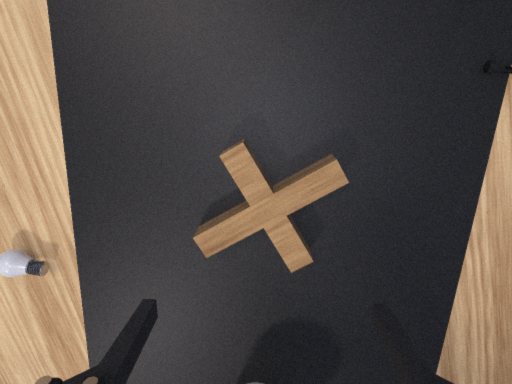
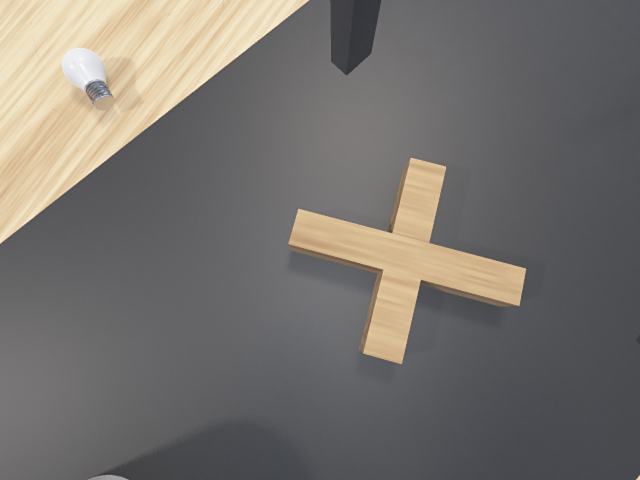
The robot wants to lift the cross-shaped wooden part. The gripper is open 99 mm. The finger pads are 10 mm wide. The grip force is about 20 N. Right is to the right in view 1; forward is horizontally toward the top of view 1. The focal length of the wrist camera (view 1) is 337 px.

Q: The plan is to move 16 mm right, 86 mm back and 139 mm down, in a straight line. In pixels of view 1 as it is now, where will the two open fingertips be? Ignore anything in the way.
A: (228, 296) and (335, 298)

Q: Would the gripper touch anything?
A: No
